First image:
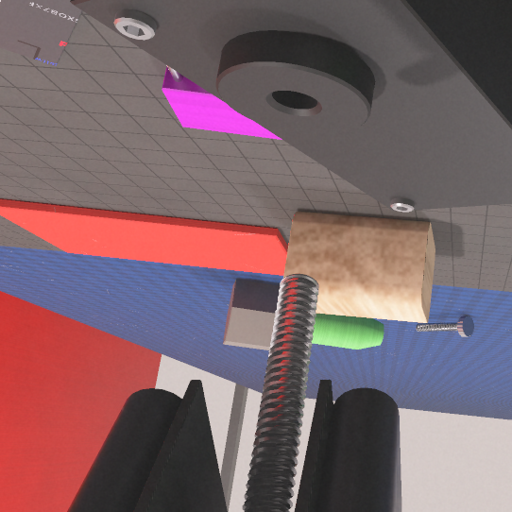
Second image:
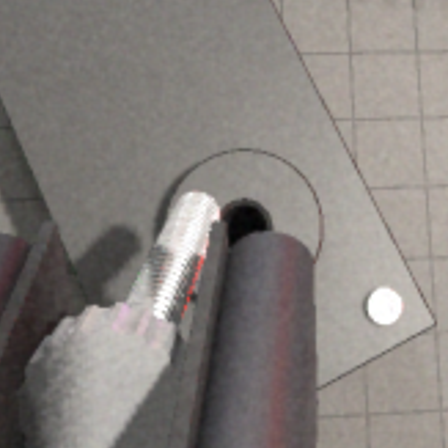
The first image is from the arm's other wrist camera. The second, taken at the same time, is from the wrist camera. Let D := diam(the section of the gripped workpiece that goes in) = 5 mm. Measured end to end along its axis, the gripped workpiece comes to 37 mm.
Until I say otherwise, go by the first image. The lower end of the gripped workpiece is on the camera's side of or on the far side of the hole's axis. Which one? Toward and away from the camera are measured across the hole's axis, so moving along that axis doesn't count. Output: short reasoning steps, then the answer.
Leading end at [300, 284], hole at [294, 103]
Gap along the axis ≈ 25.0 mm
Pushed straight in, it lands at [327, 104]
Its miss has a component of 5.6 px towards the camera
Scale that way ≈ 3.13 px/mm
Offset = 5.6 / 3.13 = 1.8 mm
Answer: camera's side
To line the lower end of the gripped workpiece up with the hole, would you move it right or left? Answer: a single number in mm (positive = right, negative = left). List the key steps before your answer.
Leading end at [300, 284], hole at [294, 103]
Gap along the axis ≈ 25.0 mm
Pushed straight in, it lands at [327, 104]
Its miss has a component of 32.8 px right
Scale that way ≈ 7.52 px/mm
Offset = 32.8 / 7.52 = 4.4 mm
Answer: -4.4
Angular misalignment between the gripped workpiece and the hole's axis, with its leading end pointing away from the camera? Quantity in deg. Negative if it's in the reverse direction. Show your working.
If it were straight, the gripped workpiece would be seen about 79° from end-on
It's seen about 52° from end-on
Its rear end leans 79 - 52 = 27° towards the camera, so its leading end points away from the camera
Answer: 27
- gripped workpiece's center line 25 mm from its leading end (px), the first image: [272, 474]
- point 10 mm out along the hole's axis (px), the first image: [282, 172]
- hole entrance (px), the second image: [243, 227]
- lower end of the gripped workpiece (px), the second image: [197, 212]
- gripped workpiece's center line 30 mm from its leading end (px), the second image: [131, 356]
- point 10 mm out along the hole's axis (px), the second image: [243, 220]
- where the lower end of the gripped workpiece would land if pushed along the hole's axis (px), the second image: [207, 233]
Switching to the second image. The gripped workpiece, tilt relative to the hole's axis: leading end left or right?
right
